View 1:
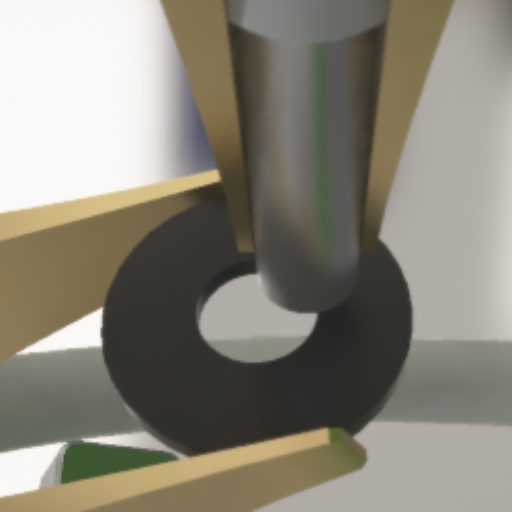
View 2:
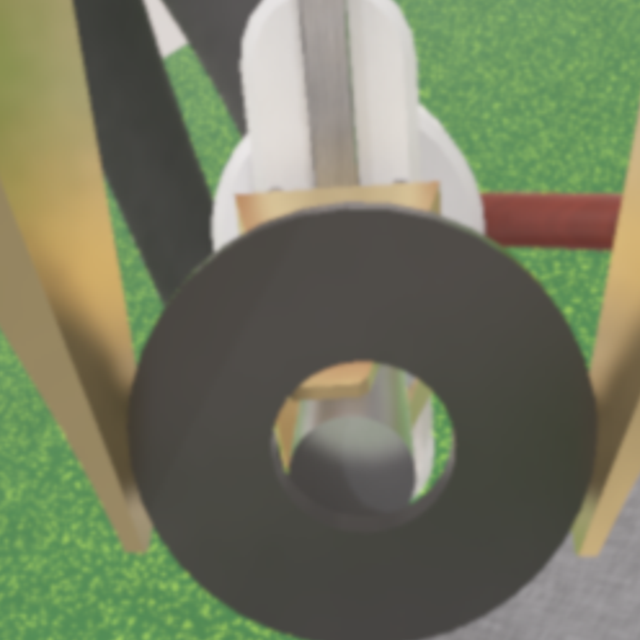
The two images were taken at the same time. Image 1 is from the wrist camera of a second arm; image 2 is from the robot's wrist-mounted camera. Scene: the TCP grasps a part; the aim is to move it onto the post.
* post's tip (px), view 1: (307, 270)
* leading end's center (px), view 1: (256, 308)
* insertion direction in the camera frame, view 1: [0.00, -0.62, -0.78]
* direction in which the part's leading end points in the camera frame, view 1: [-0.01, -0.62, -0.79]
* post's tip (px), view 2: (352, 477)
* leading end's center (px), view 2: (363, 436)
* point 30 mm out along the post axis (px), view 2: (347, 604)
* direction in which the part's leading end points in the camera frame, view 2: [-0.02, -0.46, 0.89]
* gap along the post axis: 7.5 mm
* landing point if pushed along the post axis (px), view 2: (364, 413)
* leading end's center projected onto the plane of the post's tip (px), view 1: (254, 281)
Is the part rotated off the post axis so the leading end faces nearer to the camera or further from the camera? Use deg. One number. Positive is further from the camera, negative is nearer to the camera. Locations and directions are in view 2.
-1
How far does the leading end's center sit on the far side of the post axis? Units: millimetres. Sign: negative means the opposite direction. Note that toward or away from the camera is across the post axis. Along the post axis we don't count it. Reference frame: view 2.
-8.1
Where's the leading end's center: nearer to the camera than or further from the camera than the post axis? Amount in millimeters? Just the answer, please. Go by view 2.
nearer, 8.1 mm
